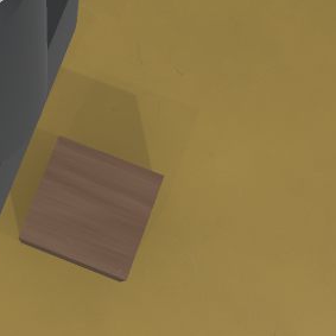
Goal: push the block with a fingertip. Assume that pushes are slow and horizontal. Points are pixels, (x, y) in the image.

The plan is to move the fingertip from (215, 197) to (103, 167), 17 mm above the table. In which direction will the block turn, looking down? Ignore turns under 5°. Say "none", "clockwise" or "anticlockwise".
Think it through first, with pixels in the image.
In the image, it goes mostly left.
The center of mass is at (90, 210).
The push's line passes above the center of mass.
Pushing left, above the center of mass, turns it counterclockwise.
Answer: anticlockwise
